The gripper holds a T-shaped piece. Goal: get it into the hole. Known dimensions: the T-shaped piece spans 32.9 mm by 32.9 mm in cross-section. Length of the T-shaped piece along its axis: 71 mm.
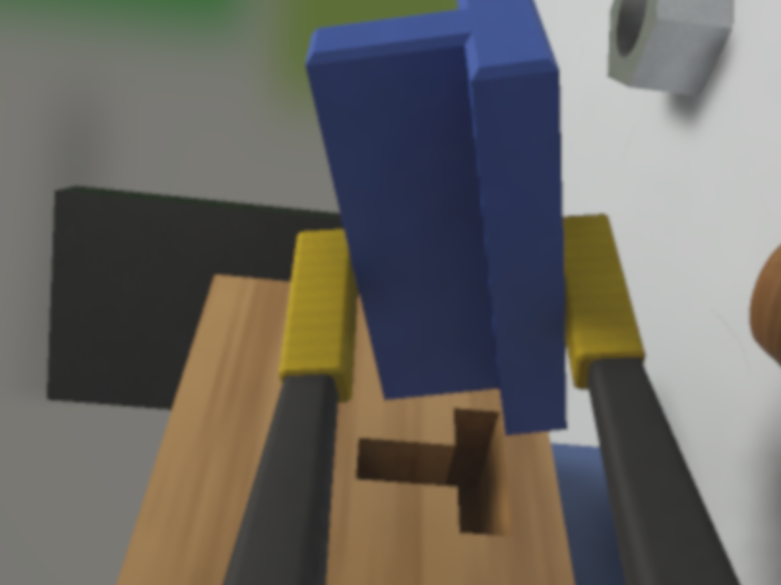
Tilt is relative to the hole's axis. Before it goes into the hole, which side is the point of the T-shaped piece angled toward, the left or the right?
It's angled toward the right.

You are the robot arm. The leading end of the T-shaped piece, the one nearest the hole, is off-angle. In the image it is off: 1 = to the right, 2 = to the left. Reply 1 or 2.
1

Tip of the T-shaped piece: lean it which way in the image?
Left

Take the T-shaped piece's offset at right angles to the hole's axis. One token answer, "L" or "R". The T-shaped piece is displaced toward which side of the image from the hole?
R

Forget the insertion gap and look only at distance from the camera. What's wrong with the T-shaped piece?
Too close to the camera.

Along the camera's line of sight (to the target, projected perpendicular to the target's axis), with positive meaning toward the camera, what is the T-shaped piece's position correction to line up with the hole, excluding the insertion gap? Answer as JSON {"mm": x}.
{"mm": -1.1}

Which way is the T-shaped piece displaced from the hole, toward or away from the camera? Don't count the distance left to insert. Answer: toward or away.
toward

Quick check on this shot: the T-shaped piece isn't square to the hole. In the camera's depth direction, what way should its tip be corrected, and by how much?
Toward the camera, 3°

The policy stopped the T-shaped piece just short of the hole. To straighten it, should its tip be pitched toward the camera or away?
Its tip should be pitched toward the camera.

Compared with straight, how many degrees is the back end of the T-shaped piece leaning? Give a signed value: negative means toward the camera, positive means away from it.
-3°
